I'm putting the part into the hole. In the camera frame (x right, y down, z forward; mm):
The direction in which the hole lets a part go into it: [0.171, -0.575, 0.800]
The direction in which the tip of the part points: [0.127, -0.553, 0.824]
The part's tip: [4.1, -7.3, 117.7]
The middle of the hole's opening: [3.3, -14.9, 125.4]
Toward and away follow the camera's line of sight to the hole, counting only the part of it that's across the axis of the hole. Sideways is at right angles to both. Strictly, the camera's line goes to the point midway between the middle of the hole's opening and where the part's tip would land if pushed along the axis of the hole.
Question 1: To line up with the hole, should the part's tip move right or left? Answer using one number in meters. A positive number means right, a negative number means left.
-0.0029
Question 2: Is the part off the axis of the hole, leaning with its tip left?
Yes
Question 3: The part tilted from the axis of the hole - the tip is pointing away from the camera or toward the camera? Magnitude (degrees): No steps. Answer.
2° away
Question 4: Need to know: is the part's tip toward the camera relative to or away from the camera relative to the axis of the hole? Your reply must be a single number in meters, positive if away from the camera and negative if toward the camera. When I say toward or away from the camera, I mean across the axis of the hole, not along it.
0.0010
